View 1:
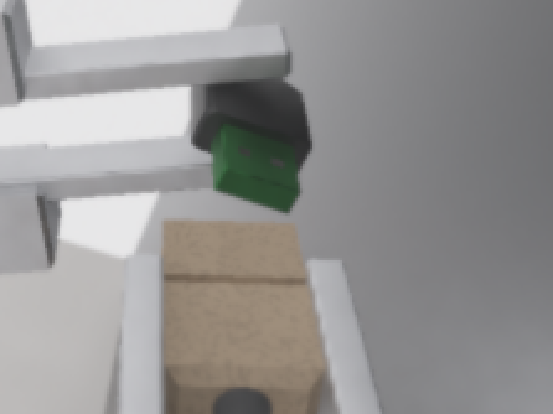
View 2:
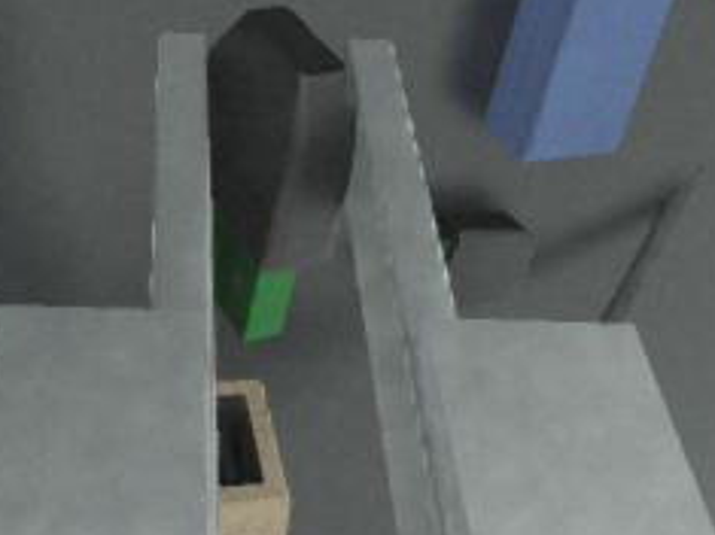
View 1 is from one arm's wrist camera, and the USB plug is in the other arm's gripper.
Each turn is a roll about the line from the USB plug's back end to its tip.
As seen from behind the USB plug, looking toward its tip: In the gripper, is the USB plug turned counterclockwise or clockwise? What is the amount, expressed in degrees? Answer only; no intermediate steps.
27 deg counterclockwise
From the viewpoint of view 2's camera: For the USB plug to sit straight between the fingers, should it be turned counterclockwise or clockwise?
Clockwise
